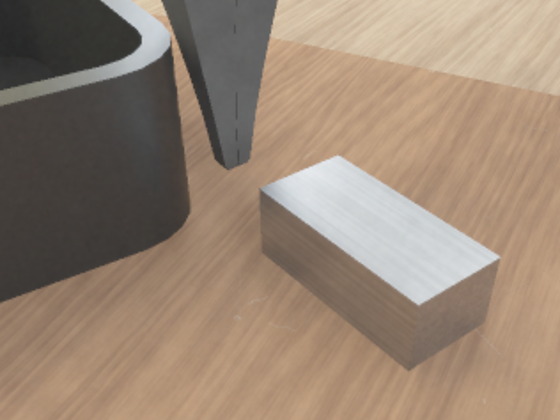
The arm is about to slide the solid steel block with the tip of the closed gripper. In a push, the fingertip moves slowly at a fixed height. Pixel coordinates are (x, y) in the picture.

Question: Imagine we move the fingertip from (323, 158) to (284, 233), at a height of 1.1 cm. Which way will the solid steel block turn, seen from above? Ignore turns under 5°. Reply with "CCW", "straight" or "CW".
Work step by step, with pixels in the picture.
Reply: In the picture, it goes mostly down.
The center of mass is at (370, 254).
The push's line passes left of the center of mass.
Pushing down, left of the center of mass, turns it counterclockwise.
Answer: CCW
